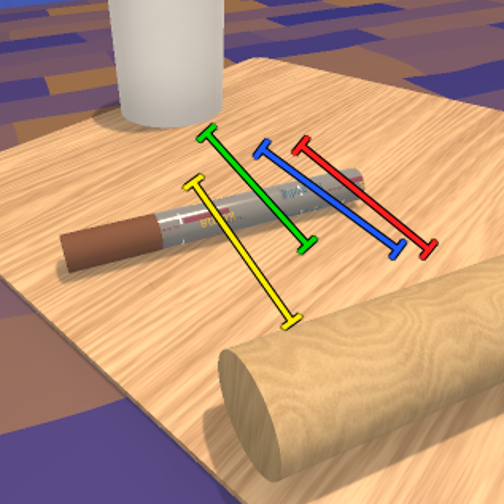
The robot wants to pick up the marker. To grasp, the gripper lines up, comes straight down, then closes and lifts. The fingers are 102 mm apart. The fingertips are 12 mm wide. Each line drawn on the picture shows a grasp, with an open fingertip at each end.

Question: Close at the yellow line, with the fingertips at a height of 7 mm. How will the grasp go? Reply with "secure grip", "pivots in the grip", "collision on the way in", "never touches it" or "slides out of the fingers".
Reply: secure grip
